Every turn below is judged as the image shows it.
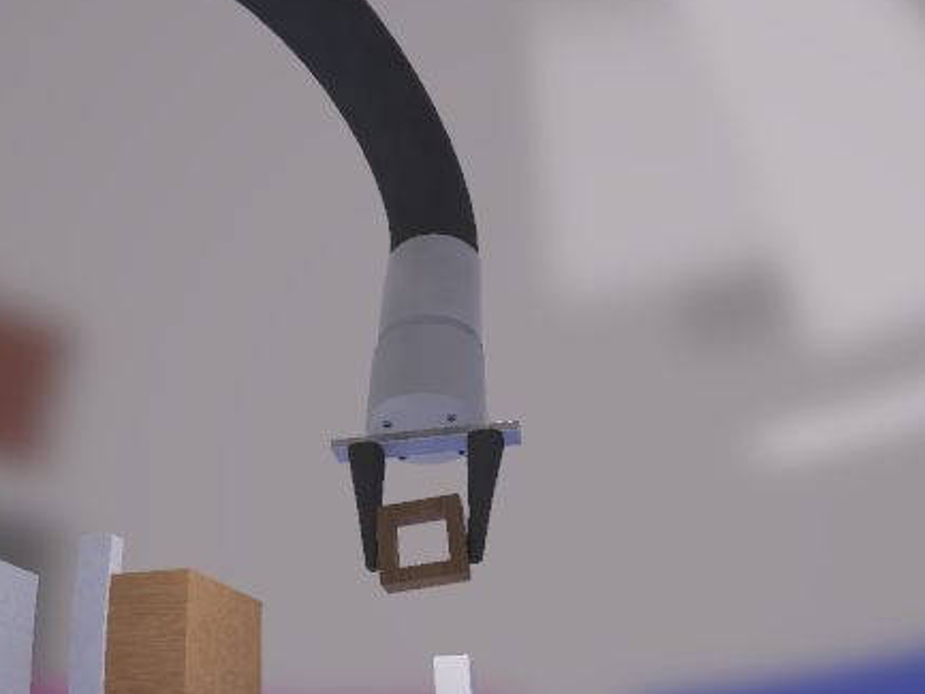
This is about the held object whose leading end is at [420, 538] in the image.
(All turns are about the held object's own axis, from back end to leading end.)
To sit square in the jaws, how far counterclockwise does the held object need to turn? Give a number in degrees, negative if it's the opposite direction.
-5
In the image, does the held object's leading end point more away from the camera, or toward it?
Toward
